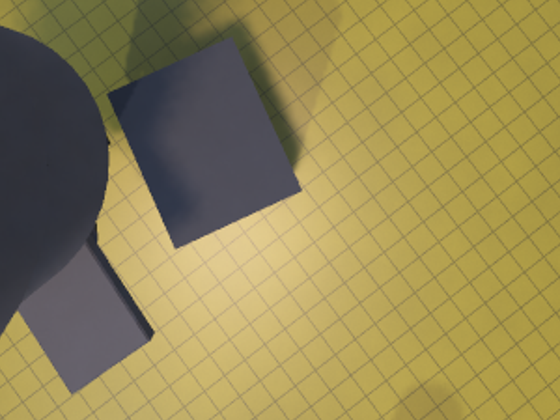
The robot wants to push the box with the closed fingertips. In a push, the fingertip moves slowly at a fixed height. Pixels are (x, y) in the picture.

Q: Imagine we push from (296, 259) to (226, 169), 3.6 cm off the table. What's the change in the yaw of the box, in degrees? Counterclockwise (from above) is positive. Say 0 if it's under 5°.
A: 0
